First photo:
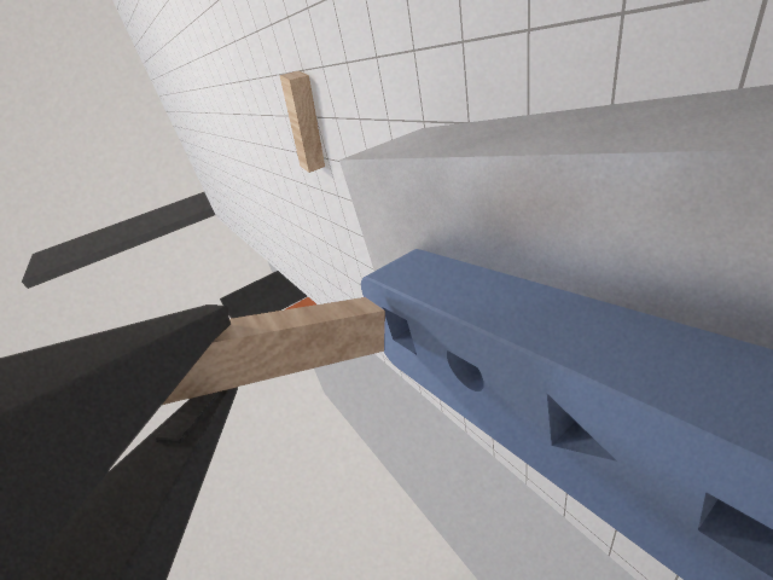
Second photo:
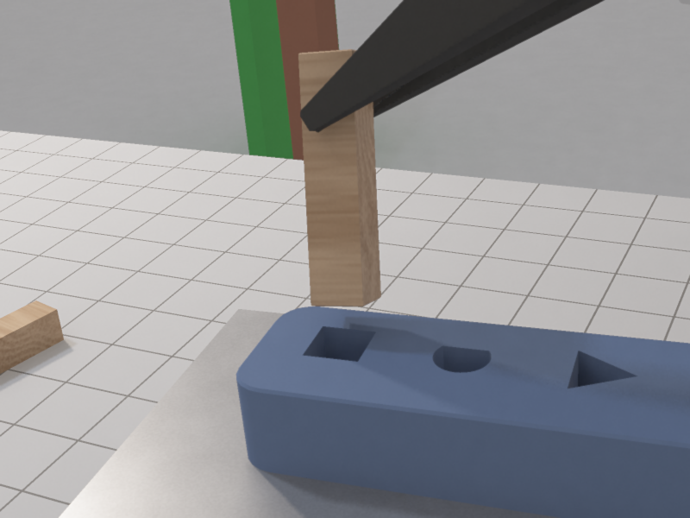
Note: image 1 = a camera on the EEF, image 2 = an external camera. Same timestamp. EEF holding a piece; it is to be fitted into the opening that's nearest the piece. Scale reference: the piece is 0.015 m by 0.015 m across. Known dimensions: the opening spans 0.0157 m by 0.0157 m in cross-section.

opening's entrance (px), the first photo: [399, 330]
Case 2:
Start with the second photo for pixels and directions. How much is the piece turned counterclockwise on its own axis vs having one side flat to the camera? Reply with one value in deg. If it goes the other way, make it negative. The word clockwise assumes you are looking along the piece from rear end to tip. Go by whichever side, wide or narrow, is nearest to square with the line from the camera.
-21
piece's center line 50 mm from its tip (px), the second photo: [338, 118]
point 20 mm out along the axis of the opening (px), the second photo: [333, 277]
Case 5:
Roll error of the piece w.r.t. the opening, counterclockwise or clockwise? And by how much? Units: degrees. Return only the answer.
0 degrees
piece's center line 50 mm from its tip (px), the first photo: [222, 353]
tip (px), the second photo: [346, 302]
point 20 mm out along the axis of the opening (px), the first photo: [354, 359]
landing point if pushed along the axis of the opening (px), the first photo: [393, 311]
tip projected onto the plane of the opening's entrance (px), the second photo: [349, 328]
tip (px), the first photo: [375, 323]
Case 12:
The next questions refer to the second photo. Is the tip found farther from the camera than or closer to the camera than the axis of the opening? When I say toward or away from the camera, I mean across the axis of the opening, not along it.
farther
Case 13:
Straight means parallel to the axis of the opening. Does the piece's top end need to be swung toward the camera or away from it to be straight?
The top end needs to be swung toward the camera.
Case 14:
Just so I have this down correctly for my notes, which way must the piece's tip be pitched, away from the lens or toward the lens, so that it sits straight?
Away
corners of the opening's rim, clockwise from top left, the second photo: [322, 326], [376, 331], [357, 361], [302, 355]
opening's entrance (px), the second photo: [339, 343]
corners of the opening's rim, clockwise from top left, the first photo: [382, 306], [406, 320], [417, 355], [392, 339]
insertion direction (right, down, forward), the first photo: [0.79, -0.46, 0.40]
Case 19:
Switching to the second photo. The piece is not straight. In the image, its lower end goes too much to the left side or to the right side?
left
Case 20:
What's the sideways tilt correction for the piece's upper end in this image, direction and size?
Left, 3°
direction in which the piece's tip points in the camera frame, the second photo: [0.05, 0.99, 0.11]
